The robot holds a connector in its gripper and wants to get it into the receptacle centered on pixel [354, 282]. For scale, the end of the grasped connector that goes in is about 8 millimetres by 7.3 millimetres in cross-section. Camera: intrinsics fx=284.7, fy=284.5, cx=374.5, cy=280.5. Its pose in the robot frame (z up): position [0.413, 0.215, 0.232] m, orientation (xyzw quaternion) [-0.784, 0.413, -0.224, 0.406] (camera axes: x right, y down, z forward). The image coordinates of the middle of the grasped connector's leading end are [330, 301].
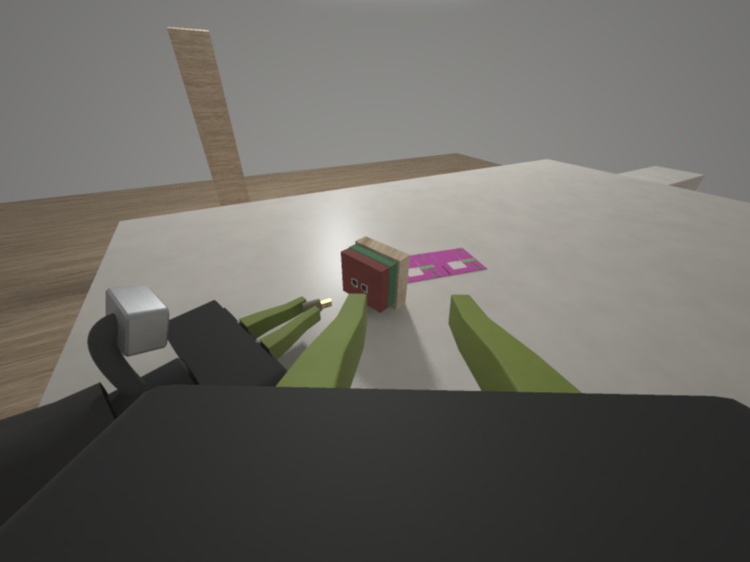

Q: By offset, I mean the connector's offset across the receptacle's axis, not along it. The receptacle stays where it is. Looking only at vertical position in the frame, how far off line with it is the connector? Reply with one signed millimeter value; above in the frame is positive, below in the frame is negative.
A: -5.1 mm
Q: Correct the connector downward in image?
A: No
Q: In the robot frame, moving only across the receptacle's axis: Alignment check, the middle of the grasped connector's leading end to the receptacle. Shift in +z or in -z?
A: +z
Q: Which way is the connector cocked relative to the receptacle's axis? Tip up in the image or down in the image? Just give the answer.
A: Down
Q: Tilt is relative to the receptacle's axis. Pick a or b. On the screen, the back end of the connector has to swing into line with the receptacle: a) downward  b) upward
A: a
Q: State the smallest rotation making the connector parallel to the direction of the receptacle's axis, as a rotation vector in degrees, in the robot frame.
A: [0, 0, 21]
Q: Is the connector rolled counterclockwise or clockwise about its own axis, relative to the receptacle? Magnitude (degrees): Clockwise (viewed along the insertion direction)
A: Can't tell exactly from this view: probably between 38.0° clockwise and 23.0° counterclockwise. I'd look again from closer, or from another side.
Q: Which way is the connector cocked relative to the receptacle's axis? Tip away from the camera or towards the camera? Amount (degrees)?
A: Towards, 15.2°
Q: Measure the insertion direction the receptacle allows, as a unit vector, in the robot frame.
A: [0.99, -0.14, 0.00]
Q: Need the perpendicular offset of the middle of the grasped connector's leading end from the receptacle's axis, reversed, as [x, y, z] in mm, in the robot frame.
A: [0.1, 0.4, 6.7]
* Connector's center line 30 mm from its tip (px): [304, 309]
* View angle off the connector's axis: 77.2°
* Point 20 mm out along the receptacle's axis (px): [341, 289]
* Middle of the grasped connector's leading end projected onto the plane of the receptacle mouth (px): [354, 287]
